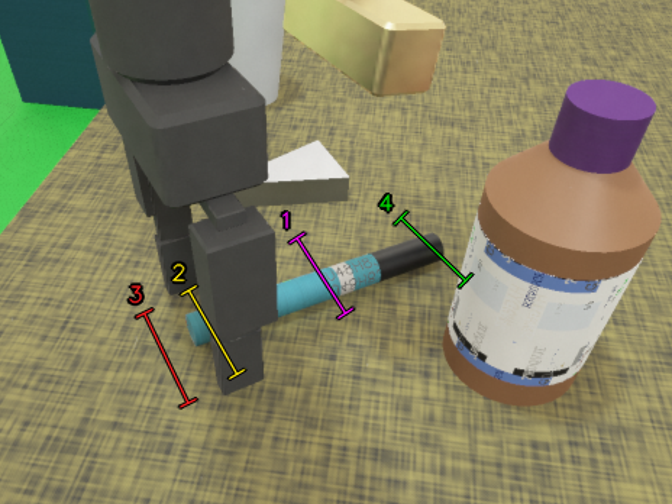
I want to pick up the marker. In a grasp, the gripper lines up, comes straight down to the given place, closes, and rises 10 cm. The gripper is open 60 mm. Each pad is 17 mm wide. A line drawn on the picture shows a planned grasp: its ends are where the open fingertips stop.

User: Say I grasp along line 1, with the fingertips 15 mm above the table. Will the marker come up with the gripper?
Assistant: No.
